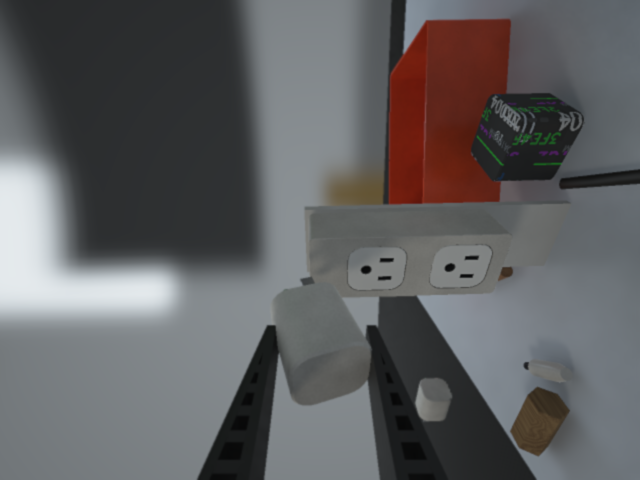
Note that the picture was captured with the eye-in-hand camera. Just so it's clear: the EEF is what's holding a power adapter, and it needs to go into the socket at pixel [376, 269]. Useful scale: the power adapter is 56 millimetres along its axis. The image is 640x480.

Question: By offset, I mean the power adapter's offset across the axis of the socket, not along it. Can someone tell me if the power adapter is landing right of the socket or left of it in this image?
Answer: It's landing left of it.
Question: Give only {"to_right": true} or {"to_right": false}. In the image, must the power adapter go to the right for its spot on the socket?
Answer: {"to_right": true}
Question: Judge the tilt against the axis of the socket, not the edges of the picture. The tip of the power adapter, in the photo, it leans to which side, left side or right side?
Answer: left
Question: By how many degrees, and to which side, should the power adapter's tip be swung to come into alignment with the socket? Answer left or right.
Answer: 17 degrees, right
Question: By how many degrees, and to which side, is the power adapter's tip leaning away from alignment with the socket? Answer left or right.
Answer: 17 degrees, left
